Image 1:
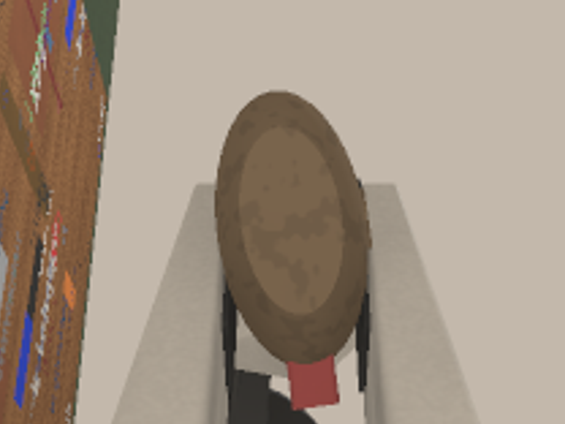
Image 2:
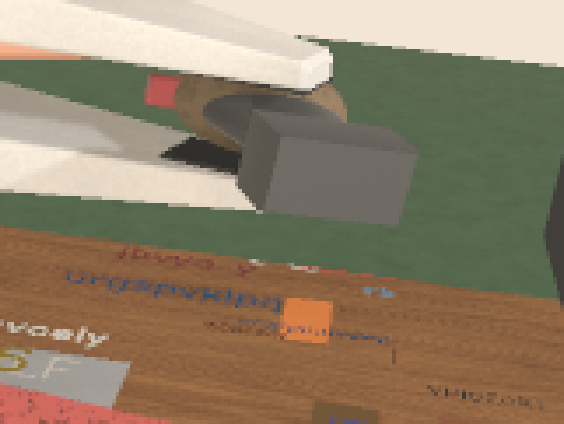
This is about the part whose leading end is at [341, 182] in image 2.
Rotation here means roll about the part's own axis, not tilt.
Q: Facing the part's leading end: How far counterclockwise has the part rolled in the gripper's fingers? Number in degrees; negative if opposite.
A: -8

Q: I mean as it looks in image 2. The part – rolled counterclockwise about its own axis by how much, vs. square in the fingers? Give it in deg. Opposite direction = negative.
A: -8

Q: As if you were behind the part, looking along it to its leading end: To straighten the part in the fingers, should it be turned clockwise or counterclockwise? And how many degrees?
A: Clockwise, 8°

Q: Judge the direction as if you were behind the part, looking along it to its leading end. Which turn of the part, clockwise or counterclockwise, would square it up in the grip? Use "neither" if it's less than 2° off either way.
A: Clockwise
